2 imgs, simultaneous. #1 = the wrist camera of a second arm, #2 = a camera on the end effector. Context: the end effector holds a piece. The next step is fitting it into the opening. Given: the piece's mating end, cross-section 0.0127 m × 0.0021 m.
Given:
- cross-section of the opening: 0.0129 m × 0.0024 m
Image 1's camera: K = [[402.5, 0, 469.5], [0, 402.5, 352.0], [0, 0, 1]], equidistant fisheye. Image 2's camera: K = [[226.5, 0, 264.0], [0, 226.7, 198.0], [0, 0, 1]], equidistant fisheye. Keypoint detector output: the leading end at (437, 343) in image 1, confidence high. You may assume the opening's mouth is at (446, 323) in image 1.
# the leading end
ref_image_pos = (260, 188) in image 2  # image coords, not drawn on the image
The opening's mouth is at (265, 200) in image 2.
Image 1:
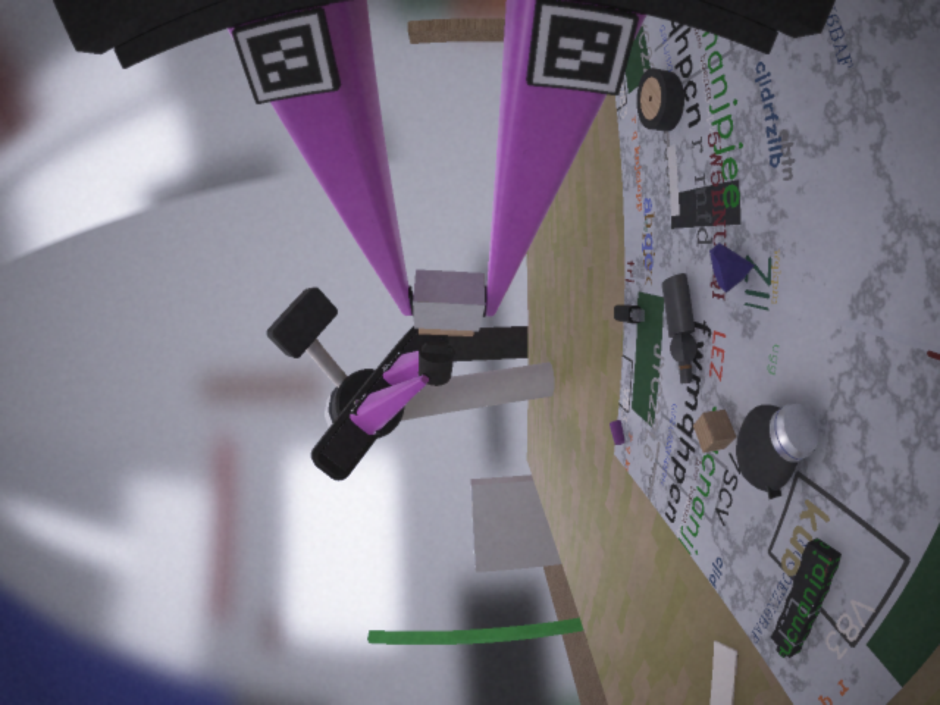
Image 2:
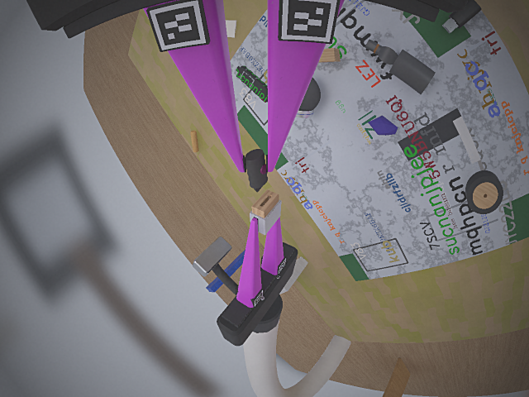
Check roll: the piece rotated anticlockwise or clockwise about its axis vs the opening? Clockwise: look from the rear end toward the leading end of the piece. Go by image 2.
anticlockwise
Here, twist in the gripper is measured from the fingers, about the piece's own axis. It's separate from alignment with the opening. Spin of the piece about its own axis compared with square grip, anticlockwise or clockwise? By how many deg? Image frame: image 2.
clockwise, 28°
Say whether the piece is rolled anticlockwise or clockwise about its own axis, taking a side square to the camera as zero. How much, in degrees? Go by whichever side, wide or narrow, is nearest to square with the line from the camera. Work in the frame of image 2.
clockwise, 35°
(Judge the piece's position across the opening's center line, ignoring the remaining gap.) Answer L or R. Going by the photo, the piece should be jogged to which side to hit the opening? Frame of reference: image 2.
R
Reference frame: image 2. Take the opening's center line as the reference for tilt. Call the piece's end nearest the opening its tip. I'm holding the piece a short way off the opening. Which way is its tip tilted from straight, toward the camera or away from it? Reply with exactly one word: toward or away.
toward
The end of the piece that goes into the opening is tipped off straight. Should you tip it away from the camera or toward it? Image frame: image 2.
away
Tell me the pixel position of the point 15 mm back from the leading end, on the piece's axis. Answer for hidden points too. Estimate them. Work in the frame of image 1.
(435, 362)
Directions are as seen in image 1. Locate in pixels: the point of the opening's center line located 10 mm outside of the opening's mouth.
(445, 335)
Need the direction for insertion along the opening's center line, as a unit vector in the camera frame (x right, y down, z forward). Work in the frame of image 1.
[0.10, -0.44, -0.89]
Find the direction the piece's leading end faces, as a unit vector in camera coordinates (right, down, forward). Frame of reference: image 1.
[0.11, -0.54, -0.83]
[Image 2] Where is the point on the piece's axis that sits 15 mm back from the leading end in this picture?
(256, 170)
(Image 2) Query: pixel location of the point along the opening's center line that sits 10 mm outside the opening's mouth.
(265, 190)
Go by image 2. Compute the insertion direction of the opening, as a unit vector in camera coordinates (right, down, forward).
[0.01, 0.72, 0.70]
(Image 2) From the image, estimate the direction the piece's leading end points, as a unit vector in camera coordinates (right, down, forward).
[0.12, 0.75, 0.65]
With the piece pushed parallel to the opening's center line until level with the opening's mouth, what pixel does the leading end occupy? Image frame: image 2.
(260, 201)
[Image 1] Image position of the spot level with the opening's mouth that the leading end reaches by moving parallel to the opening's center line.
(438, 328)
